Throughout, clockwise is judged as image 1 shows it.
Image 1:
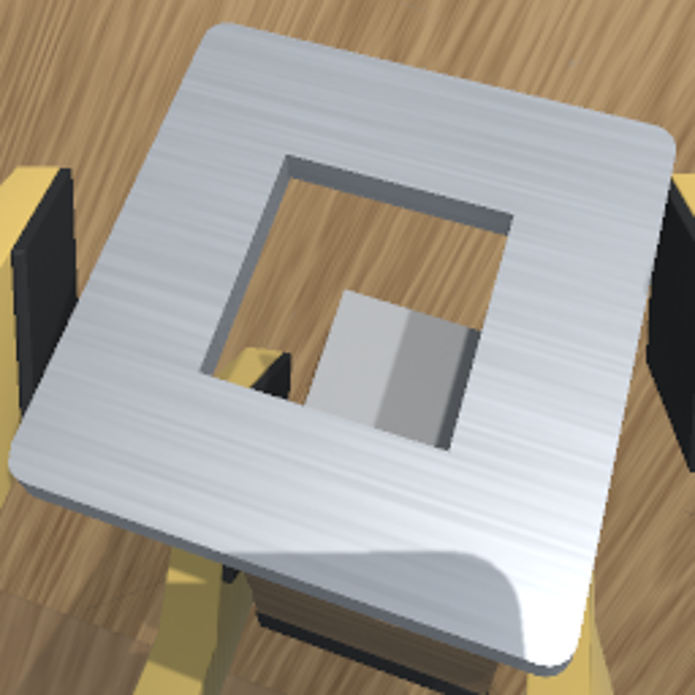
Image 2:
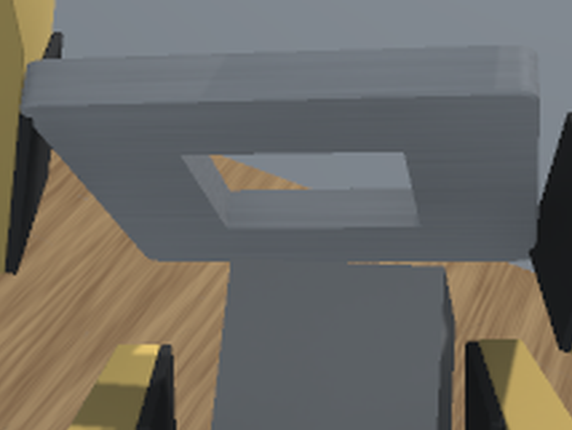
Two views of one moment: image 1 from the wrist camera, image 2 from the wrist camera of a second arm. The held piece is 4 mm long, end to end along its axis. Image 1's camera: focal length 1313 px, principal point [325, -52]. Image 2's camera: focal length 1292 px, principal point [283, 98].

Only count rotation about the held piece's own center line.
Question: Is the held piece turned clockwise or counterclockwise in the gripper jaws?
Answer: Clockwise

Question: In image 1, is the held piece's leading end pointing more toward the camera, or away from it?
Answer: Away

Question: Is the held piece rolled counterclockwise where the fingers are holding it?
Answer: No
